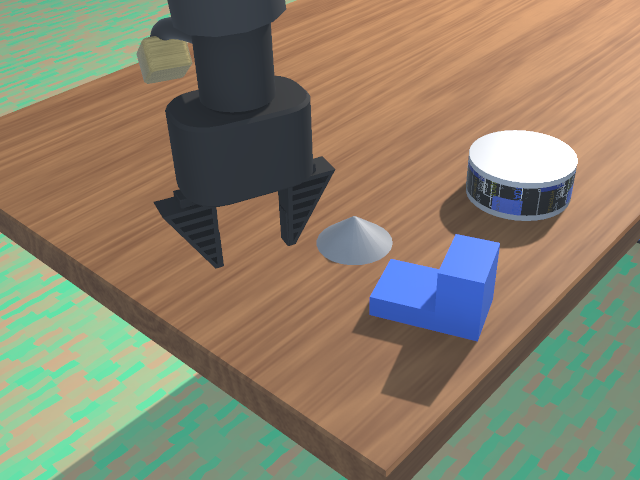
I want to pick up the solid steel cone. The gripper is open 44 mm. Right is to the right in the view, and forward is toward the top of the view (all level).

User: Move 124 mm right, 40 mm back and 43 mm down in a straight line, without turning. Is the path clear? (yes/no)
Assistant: no
